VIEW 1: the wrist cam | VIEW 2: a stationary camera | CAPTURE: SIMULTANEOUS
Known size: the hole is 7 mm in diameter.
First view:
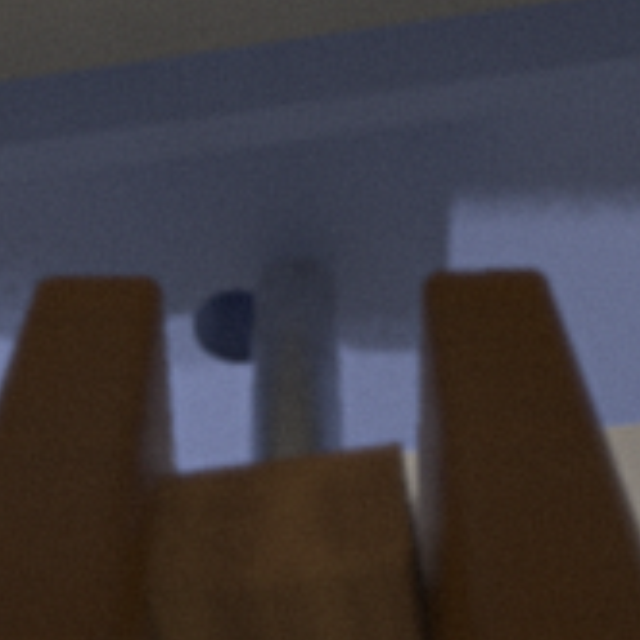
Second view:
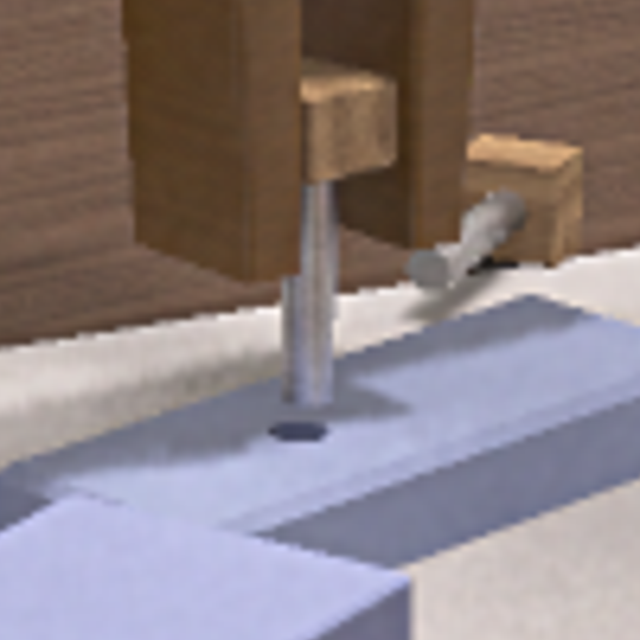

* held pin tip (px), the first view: [296, 292]
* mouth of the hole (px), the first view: [238, 327]
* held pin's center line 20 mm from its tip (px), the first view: [296, 466]
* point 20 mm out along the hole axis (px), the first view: [223, 509]
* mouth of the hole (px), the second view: [299, 432]
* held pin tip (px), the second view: [307, 398]
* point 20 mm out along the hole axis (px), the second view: [301, 263]
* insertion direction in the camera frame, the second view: [-0.01, 0.94, 0.33]
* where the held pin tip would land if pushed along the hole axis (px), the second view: [307, 413]
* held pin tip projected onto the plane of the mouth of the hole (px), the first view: [296, 278]
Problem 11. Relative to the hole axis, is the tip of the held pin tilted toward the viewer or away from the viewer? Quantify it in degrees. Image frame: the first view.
2° away
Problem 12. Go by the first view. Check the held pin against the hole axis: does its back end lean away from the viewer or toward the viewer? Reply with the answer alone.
toward
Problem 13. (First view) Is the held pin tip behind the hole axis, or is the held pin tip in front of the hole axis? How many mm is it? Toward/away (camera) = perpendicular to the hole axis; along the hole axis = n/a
5 mm in front
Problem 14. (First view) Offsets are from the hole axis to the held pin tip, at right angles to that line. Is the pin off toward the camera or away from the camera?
toward the camera
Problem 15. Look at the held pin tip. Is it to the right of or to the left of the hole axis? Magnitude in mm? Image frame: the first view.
4 mm right
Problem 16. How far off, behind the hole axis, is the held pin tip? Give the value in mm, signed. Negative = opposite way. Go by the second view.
6
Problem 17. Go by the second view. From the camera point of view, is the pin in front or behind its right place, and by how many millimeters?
Behind, 6 mm
